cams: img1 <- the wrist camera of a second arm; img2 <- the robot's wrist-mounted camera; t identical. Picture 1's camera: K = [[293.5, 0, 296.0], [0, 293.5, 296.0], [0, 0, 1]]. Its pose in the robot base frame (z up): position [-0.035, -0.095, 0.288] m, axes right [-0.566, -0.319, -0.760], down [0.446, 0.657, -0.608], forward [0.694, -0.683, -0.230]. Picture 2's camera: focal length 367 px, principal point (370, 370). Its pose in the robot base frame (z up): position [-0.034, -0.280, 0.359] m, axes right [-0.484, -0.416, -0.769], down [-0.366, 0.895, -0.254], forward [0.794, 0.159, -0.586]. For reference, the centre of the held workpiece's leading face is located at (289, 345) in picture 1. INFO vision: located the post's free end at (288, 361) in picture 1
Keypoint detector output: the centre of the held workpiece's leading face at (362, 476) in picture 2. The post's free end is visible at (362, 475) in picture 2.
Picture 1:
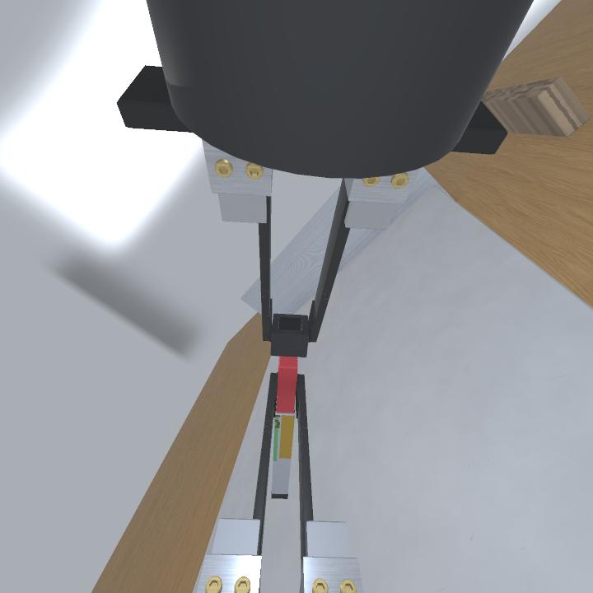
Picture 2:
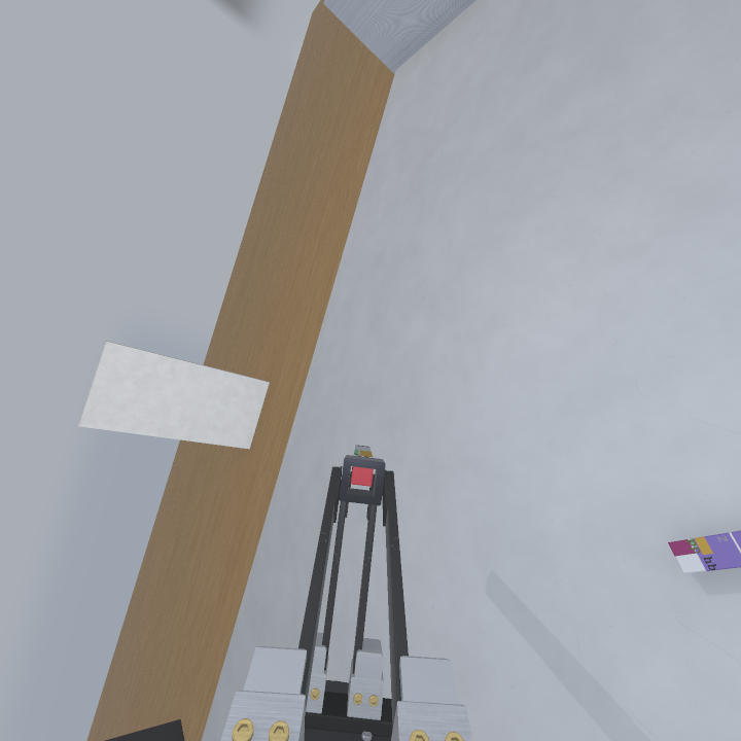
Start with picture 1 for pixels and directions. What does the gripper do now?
Shift the held workpiece 1 mm toward the camera. Then slide it straight on.

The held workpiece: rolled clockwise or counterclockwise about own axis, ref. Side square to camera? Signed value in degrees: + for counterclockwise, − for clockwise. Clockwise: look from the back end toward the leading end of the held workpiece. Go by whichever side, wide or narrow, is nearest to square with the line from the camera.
1

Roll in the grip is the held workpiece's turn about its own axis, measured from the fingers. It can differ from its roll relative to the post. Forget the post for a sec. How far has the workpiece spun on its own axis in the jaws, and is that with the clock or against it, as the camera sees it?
2 degrees with the clock

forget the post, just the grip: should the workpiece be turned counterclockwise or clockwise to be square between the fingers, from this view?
counterclockwise

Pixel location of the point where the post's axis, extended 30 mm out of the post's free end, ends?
(291, 320)

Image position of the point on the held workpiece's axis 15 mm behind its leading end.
(290, 325)

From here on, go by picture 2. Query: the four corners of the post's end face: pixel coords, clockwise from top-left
(354, 464), (372, 466), (370, 485), (352, 483)

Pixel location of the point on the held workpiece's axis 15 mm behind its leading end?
(362, 481)

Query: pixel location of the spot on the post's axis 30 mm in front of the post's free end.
(362, 484)

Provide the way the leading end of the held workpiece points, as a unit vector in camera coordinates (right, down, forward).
[-0.03, 0.13, 0.99]

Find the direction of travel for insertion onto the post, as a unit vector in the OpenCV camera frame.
[-0.03, 0.13, 0.99]

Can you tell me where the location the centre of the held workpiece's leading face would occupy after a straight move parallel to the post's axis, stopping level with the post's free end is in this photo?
(362, 473)

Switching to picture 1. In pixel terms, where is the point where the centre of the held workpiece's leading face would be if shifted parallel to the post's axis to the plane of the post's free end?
(288, 360)
